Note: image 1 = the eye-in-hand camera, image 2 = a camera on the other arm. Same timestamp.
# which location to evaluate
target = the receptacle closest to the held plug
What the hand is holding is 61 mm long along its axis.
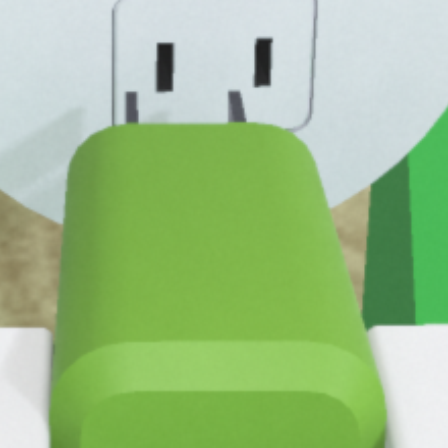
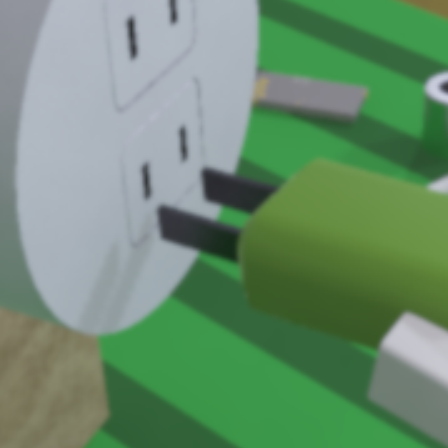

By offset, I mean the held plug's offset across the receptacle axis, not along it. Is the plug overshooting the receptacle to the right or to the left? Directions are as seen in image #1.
left
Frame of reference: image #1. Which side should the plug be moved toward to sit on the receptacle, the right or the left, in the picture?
right
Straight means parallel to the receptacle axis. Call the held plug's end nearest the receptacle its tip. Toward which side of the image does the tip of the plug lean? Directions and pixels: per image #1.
Right
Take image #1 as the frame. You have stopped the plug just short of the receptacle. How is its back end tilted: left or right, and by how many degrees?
Left, 5°
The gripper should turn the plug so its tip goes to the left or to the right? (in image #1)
So the tip goes to the left.
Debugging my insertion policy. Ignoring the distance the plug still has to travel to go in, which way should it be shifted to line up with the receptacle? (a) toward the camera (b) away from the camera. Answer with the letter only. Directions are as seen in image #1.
a
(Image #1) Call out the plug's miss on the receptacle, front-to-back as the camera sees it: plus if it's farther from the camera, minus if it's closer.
+1.8 mm
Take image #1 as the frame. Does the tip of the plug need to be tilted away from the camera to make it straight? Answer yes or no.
no
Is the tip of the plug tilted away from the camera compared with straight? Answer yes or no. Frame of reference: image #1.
yes
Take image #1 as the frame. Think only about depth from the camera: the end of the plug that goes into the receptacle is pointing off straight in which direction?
Away from the camera
